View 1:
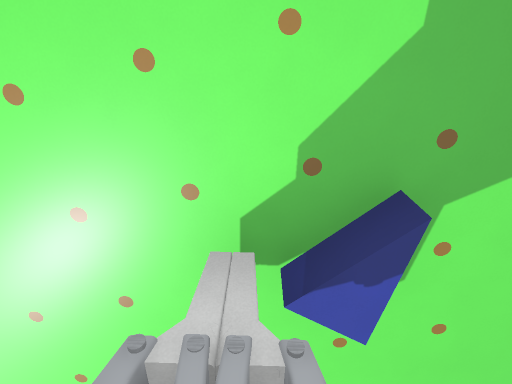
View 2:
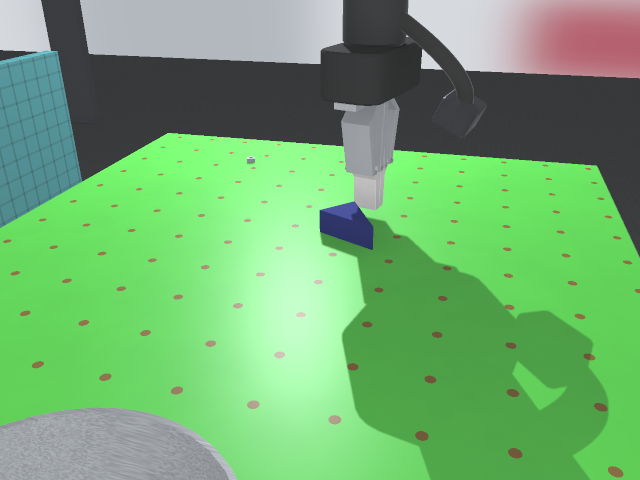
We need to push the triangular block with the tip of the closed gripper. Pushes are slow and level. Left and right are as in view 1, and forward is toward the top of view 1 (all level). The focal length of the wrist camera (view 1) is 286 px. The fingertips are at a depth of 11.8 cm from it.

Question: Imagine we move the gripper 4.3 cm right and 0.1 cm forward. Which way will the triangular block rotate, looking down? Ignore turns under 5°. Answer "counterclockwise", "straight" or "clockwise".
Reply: counterclockwise

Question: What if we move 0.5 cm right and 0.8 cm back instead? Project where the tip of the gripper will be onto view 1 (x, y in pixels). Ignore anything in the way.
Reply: [244, 290]

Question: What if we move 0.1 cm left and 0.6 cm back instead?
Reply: [230, 286]
